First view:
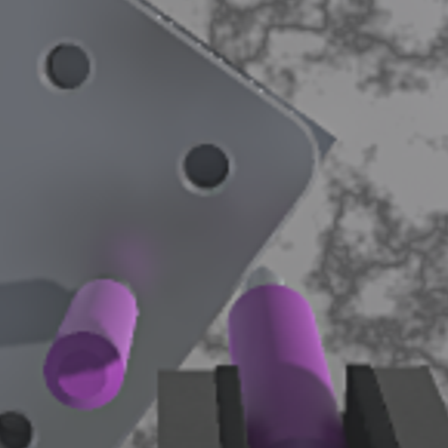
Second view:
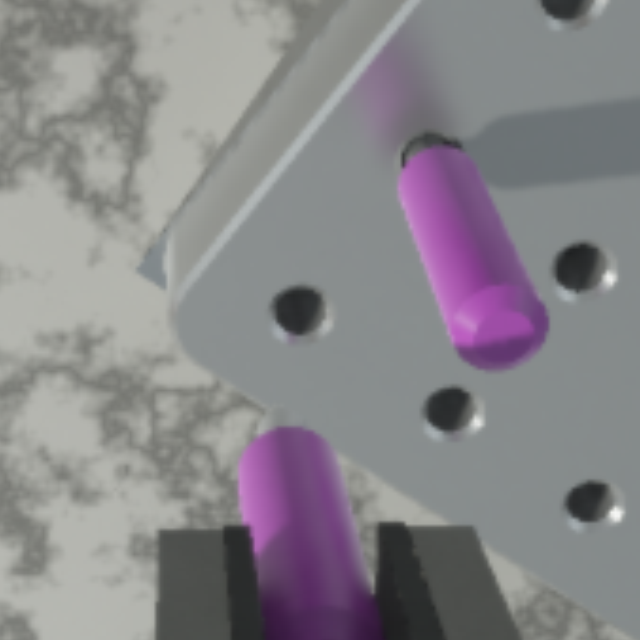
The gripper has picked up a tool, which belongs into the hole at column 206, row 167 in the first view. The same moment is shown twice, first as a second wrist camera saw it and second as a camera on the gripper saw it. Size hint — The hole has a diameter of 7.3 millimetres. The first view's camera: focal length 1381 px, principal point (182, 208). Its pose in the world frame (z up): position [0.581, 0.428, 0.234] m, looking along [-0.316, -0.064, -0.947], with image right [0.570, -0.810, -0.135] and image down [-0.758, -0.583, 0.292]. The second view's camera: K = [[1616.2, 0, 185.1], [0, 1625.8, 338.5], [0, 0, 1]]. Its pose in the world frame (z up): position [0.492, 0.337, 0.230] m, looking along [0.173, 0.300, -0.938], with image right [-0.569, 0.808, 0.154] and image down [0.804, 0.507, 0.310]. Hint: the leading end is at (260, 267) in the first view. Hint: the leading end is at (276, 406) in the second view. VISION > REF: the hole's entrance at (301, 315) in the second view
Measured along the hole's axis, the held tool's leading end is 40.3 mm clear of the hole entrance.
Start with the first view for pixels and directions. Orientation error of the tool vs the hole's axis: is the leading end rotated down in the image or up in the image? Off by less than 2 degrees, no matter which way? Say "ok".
Up

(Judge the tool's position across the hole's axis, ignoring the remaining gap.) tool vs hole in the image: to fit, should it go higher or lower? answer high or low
high

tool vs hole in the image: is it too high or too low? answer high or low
low
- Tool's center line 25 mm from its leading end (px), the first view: (274, 342)
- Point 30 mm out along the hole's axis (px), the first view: (207, 187)
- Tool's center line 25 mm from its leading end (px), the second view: (293, 495)
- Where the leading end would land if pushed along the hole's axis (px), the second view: (253, 252)
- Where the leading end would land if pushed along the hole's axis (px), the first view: (248, 226)

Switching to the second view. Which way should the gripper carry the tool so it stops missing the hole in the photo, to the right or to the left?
It should carry it to the right.

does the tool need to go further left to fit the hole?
no
